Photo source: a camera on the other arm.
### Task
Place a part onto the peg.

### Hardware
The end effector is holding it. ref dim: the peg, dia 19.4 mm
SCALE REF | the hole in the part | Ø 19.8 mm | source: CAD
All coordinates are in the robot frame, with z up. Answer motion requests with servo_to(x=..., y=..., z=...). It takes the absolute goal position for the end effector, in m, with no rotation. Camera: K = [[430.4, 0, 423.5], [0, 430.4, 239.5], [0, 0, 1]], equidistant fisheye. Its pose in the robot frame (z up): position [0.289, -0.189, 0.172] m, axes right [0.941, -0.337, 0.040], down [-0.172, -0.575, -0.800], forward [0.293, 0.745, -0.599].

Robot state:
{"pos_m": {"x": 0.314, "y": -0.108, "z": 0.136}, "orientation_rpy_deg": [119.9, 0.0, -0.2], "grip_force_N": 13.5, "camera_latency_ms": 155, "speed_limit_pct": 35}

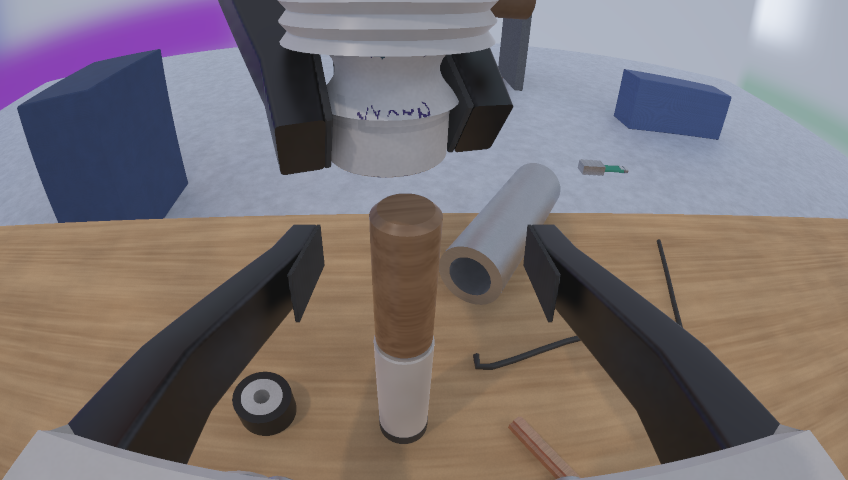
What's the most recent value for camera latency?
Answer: 155 ms
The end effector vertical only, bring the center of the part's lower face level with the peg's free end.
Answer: servo_to(x=0.314, y=-0.108, z=0.119)
